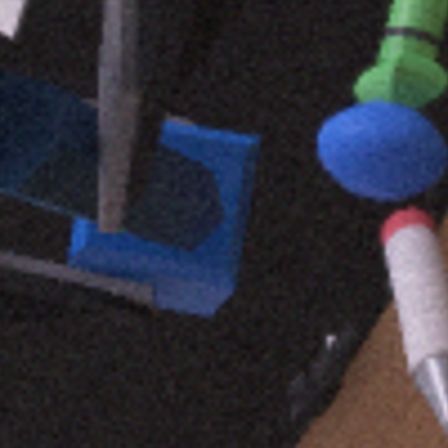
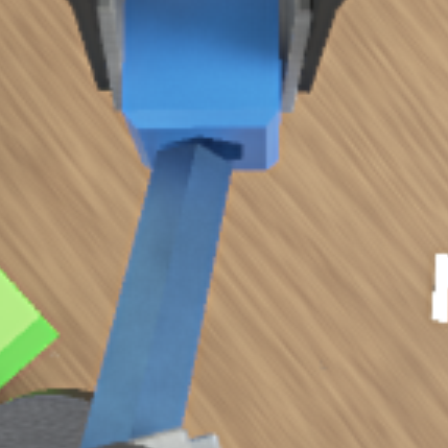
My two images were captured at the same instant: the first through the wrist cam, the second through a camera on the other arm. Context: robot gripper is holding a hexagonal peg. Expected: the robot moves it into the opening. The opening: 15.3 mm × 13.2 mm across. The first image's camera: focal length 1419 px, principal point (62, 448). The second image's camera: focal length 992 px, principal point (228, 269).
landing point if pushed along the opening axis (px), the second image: (193, 155)
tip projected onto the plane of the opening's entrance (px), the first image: (179, 211)
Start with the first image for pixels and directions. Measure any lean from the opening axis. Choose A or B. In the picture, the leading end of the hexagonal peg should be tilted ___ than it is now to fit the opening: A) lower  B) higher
A
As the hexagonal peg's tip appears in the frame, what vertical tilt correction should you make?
Tip tilted down
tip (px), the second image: (192, 172)
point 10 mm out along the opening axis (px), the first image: (176, 183)
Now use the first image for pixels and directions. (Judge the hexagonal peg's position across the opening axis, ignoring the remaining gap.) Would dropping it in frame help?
No
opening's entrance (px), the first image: (169, 199)
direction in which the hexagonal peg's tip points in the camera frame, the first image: [0.40, -0.02, 0.92]
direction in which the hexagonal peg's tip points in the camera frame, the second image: [0.15, -0.81, 0.57]
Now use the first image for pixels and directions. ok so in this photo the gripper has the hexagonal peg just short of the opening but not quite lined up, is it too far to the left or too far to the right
too far to the right
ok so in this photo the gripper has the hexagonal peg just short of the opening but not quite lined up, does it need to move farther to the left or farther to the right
farther to the left
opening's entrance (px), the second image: (202, 151)
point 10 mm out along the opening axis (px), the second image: (202, 211)
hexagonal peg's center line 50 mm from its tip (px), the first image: (45, 149)
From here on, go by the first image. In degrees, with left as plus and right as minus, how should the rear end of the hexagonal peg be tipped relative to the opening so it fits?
-24.9°
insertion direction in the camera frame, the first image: [-0.03, 0.05, 1.00]
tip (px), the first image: (181, 207)
